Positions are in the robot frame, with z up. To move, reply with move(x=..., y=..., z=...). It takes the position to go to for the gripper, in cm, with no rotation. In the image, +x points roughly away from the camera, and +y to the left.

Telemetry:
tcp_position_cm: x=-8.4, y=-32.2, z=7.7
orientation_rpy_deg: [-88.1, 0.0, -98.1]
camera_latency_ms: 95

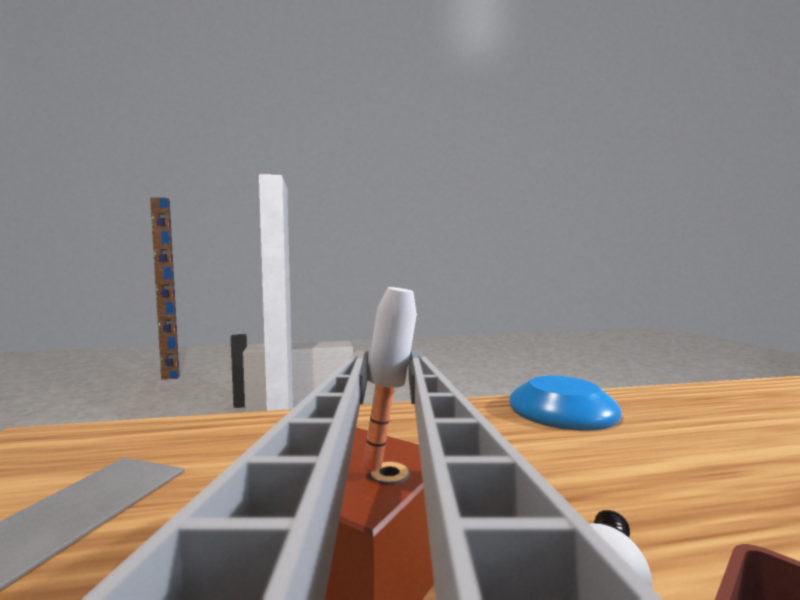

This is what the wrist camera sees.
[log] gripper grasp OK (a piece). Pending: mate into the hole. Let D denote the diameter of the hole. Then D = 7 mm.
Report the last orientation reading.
[-88.1, 0.0, -98.1]

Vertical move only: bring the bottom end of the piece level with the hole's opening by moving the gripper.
move(x=-8.4, y=-32.2, z=7.5)
